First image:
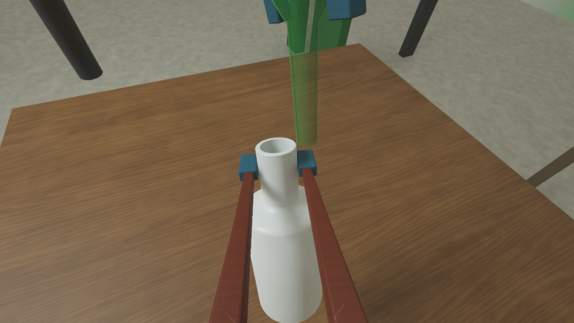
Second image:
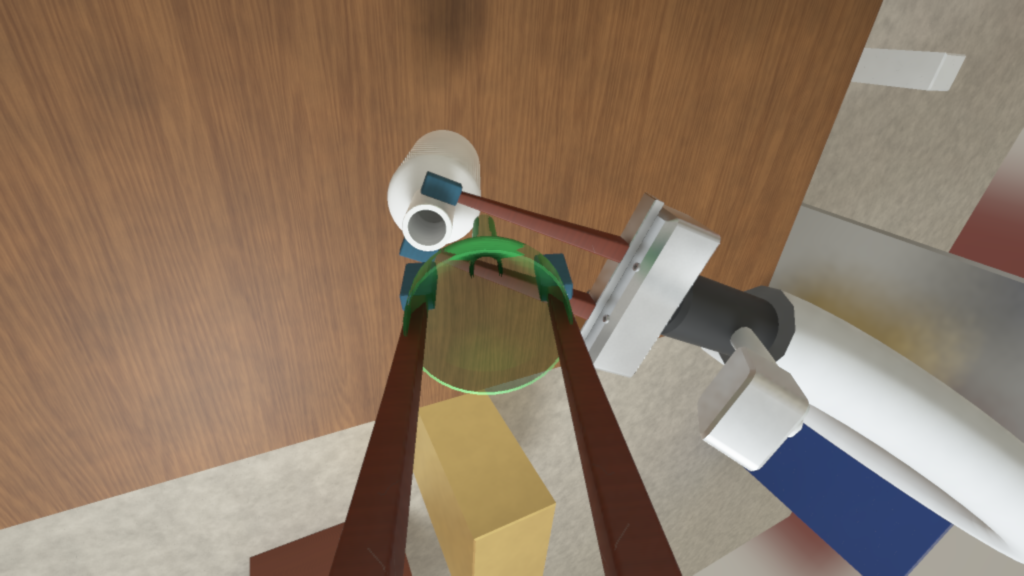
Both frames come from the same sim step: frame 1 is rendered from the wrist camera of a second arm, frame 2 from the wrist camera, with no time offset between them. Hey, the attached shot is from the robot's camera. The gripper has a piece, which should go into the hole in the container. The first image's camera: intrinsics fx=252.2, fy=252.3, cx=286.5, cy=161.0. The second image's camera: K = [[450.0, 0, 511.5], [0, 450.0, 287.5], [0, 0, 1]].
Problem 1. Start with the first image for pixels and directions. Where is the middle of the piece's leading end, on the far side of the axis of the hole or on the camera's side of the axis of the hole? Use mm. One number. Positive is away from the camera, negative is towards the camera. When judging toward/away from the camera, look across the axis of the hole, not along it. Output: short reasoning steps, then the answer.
The first image: tip at [306, 141], hole at [275, 145]
The second image: tip at [483, 224], hole at [427, 228]
Let g be the gap along the axis, d the offset away from the first image's camera, and s the offset to the right in the first image
s ≈ 16.0 mm
In the first image it looks 0.3 mm out along the axis: 0.9 g + 0.43 d - 0.03 s = 0.3
In the second image it looks 23.3 mm across the axis (right is positive): -0.99 d + 0.11 s = 23.3
Solving: g = 11.3 mm, d = -21.8 mm
Answer: -21.8
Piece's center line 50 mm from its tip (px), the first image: [302, 19]
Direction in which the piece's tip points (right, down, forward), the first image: [0.07, 0.87, 0.49]
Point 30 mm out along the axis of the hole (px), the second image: [420, 252]
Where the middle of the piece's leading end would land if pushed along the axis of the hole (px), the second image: [483, 216]
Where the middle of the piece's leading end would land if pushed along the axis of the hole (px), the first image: [307, 162]
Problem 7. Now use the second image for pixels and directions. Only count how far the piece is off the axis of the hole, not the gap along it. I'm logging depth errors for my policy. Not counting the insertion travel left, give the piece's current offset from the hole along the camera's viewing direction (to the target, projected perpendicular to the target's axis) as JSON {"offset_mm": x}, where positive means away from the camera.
{"offset_mm": -9.4}
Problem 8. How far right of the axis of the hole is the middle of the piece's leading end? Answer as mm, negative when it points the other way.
25.3
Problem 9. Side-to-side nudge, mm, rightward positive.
-25.3 mm
